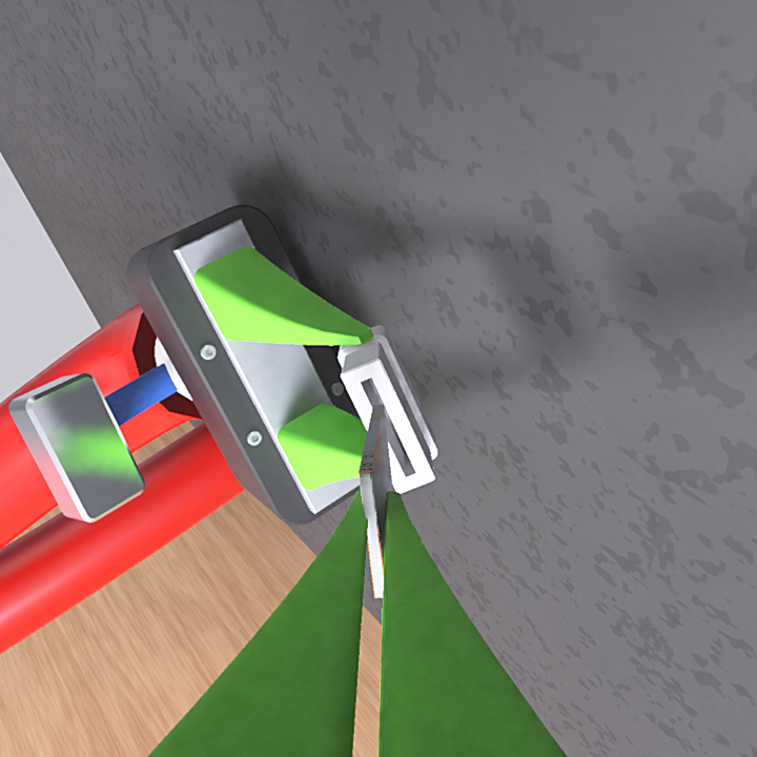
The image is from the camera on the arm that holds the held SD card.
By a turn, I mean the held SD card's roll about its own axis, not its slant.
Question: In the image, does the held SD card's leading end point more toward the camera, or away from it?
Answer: away
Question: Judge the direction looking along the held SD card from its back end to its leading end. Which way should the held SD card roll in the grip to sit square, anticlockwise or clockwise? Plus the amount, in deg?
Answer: clockwise, 10°
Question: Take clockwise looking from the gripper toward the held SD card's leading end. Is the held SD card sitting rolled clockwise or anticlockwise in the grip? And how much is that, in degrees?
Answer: anticlockwise, 10°
